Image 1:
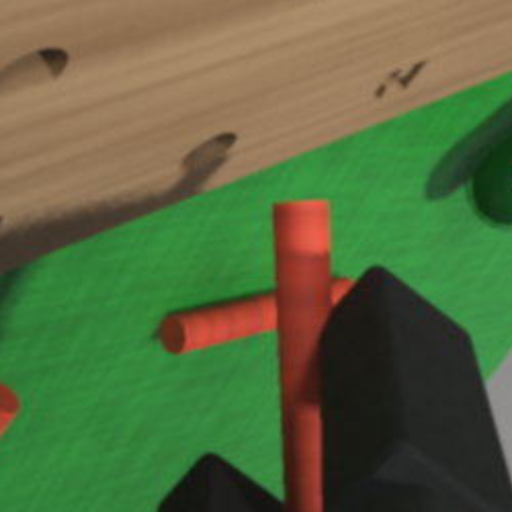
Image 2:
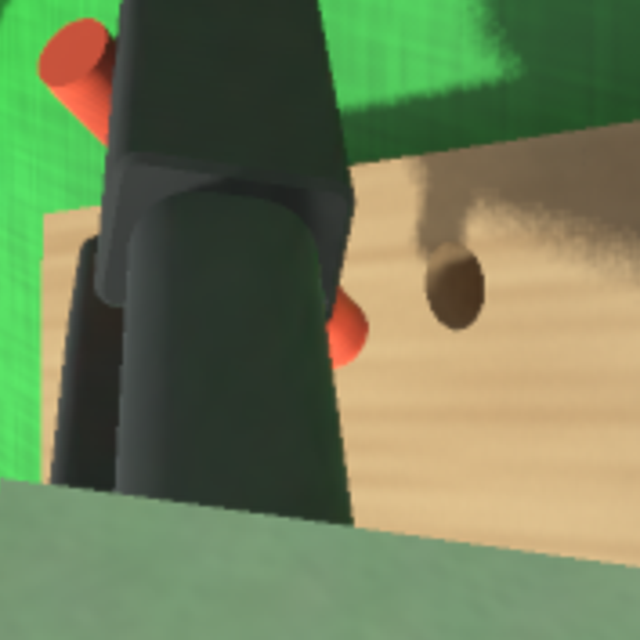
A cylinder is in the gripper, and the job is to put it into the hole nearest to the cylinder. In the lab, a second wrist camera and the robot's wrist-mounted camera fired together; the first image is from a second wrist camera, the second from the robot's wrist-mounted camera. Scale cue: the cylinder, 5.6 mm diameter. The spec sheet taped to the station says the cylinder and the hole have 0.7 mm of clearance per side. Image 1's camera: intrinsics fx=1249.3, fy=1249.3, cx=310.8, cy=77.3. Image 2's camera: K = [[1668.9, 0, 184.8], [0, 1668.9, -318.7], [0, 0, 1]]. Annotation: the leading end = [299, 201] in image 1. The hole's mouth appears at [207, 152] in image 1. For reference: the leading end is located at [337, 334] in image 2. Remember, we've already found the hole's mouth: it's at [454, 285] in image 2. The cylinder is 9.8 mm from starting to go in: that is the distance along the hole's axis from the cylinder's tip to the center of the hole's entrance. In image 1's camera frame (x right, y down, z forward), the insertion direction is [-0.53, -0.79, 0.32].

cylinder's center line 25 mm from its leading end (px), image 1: [310, 458]
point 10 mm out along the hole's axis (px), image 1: [257, 233]
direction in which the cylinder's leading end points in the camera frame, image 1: [-0.04, -0.99, 0.10]
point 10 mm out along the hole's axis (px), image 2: [365, 285]
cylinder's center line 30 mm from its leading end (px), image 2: [143, 128]
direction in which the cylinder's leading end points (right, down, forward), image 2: [0.51, 0.69, 0.51]
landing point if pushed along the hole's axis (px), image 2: [424, 333]
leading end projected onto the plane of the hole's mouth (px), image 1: [249, 123]
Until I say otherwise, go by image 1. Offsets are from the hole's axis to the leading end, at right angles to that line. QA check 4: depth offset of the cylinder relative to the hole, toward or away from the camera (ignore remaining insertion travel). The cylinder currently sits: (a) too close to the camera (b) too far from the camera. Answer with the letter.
a
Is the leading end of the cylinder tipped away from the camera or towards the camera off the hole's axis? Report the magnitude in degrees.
towards, 15°
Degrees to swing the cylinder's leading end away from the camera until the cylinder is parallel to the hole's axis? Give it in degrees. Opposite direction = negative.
15
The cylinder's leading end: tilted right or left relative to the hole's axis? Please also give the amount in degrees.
right, 30°
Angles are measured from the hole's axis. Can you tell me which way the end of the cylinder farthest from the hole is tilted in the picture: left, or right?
Left
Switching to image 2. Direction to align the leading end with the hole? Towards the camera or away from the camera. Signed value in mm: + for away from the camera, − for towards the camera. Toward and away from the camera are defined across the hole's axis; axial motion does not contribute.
-3.8
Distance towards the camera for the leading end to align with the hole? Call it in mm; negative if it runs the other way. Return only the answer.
3.8
